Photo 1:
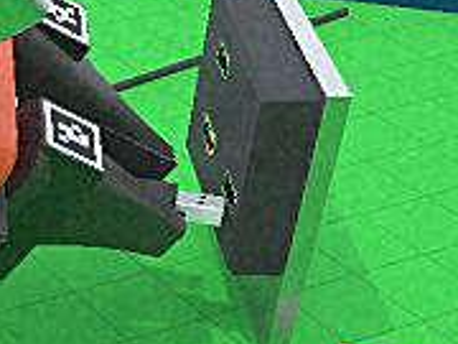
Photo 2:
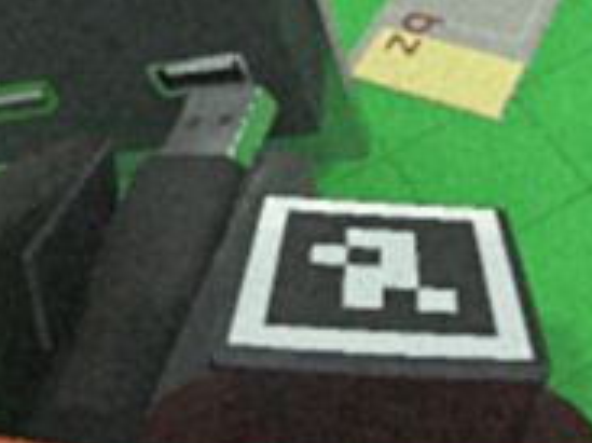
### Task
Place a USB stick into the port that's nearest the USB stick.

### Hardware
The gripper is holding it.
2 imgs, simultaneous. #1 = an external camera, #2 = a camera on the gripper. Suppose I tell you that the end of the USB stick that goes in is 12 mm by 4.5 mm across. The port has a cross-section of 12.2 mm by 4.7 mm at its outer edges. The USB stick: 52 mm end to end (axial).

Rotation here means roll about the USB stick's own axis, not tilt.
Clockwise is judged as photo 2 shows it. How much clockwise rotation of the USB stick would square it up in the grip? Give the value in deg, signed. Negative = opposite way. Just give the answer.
26.6

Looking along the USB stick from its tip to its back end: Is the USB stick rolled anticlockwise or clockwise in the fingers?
clockwise

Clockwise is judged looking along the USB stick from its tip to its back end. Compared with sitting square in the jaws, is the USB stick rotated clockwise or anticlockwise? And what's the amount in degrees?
clockwise, 26.6°
